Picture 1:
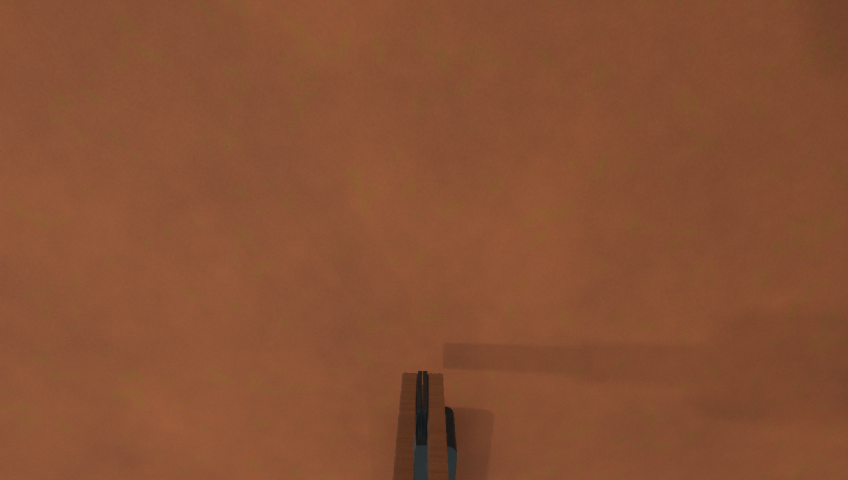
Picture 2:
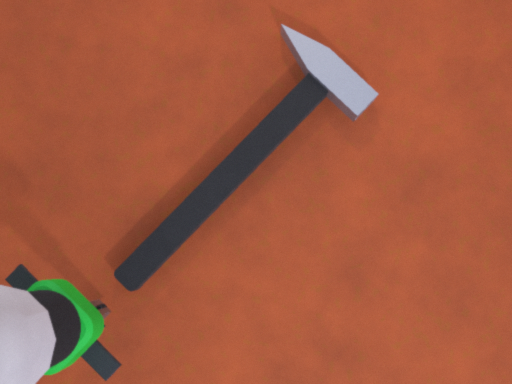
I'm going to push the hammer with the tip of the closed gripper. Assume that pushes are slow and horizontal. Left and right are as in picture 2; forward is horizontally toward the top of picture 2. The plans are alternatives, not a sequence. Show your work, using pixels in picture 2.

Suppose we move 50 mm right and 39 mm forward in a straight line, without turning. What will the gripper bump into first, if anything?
Path of the gripper's tip: [100, 310] to [162, 262]
Height above the table: 16 mm to 16 mm
After 22 mm, a finger hits the hammer at [128, 289].
Answer: The hammer

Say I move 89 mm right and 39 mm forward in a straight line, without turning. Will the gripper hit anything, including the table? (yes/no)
Path of the gripper's tip: [100, 310] to [209, 262]
Height above the table: 16 mm to 15 mm
After 24 mm, a finger hits the hammer at [126, 287].
Answer: yes
